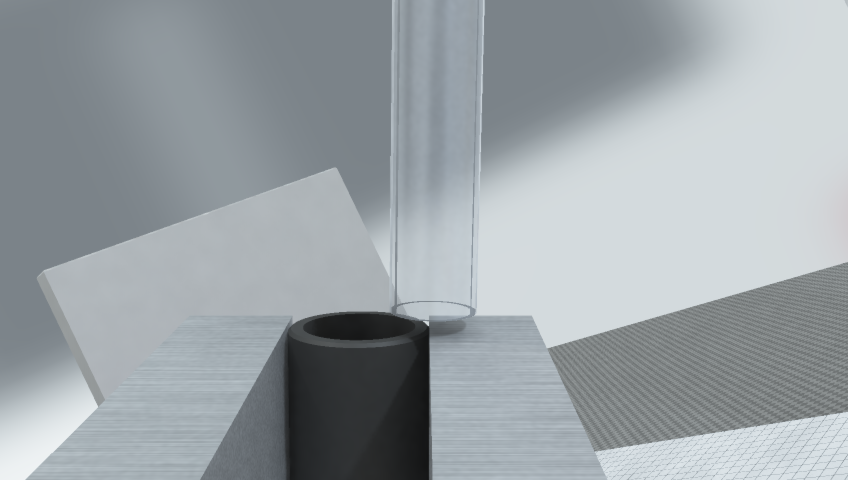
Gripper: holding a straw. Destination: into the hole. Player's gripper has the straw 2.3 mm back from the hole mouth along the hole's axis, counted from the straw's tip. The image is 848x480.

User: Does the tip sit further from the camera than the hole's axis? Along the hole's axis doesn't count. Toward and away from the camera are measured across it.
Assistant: No

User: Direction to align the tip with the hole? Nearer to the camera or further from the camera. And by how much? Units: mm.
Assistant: 2 mm further

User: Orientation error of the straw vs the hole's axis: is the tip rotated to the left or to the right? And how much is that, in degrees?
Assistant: 1° left
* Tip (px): (433, 310)
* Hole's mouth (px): (359, 326)
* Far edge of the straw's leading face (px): (431, 300)
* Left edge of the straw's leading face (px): (389, 310)
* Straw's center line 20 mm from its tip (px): (436, 138)
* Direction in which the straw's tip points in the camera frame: [-0.02, 0.99, 0.16]
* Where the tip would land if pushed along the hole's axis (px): (432, 329)
